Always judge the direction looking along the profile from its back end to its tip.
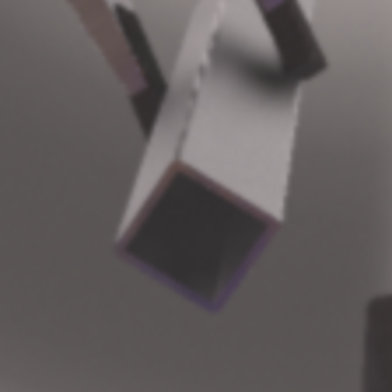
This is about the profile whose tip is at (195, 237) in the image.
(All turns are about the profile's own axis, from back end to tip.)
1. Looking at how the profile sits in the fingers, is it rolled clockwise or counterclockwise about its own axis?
clockwise
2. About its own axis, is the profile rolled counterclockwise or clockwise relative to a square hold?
clockwise
